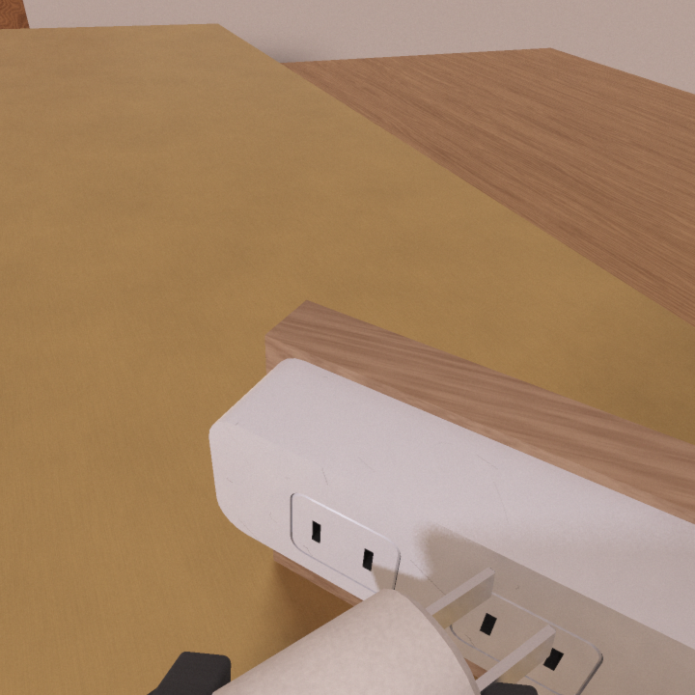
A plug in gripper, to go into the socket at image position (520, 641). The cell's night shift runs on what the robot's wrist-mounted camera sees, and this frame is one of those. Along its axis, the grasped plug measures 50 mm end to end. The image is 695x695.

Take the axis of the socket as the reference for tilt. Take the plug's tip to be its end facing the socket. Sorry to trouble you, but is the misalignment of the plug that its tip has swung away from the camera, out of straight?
Yes
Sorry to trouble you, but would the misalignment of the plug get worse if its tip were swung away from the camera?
Yes
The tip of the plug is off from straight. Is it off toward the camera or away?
away
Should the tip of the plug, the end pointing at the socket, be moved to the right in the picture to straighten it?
No
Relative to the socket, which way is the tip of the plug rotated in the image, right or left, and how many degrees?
Right, 27 degrees
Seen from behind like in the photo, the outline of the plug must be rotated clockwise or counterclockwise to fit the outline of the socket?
clockwise
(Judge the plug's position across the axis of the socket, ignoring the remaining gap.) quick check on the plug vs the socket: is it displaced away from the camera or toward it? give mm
toward the camera, 19.6 mm
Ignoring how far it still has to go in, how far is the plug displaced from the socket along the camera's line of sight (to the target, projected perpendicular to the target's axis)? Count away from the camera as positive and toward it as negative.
-19.6 mm
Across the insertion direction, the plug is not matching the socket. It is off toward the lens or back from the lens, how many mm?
Toward the lens, 19.6 mm.
